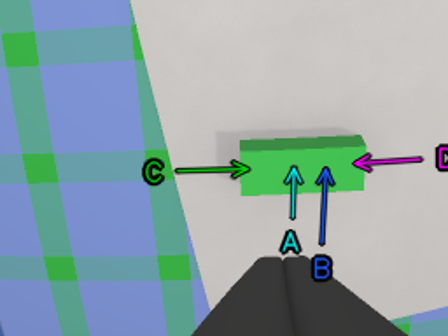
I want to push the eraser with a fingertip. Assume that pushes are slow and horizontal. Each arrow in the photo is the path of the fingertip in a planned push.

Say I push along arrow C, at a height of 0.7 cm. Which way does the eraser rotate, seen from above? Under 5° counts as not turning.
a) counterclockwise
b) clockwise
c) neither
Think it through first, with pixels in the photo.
The push goes from [177, 170] to [247, 169].
In the photo, it goes mostly right.
The center of mass is at [302, 165].
The push's line passes through the center of mass.
Pushing right, through the center of mass, slides it with almost no turn.
Answer: c
